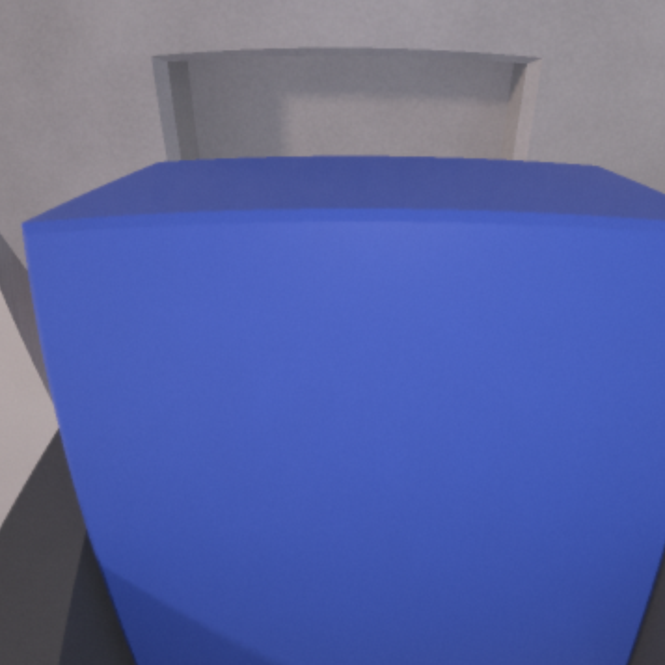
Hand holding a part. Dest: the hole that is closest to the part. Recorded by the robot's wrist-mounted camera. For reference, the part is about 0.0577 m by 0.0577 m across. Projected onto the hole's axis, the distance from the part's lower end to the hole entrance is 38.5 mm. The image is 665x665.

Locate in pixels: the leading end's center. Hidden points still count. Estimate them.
(376, 361)
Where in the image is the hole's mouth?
(344, 213)
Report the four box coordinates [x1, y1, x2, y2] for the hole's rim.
[163, 65, 529, 334]
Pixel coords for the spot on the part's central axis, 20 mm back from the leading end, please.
(378, 432)
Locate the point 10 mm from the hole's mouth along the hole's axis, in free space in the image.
(341, 244)
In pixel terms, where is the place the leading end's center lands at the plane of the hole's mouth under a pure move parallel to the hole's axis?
(379, 214)
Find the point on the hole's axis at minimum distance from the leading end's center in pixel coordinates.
(331, 360)
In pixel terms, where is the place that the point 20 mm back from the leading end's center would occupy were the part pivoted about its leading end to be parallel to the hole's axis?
(376, 478)
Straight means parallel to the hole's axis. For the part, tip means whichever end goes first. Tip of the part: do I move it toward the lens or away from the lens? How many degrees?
Toward the lens, 21°
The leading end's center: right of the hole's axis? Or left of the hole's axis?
Right
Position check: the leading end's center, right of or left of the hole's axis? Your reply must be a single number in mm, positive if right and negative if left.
6.4
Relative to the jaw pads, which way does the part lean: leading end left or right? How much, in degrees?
1 degree left
